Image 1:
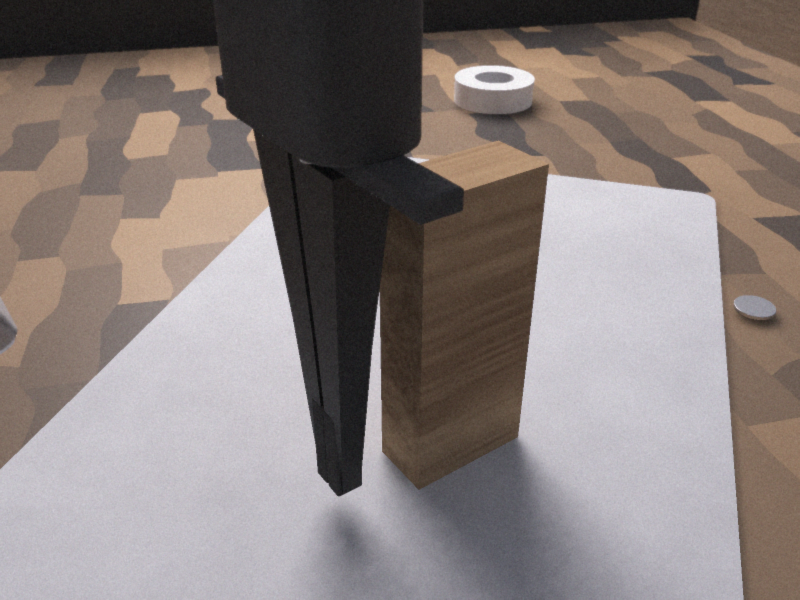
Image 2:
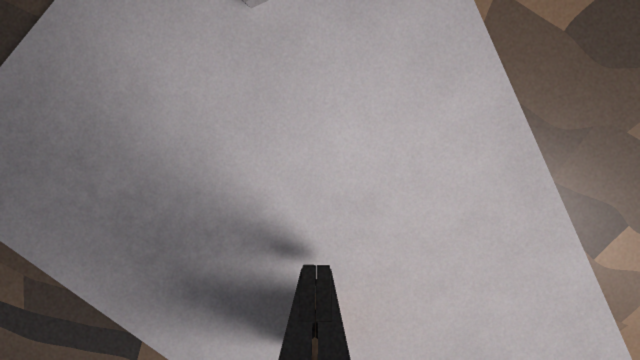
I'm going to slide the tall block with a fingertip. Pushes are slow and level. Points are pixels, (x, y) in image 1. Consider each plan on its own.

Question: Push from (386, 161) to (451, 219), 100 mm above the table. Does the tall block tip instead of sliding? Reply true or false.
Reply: true

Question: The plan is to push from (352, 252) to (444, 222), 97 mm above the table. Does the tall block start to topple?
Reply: Yes
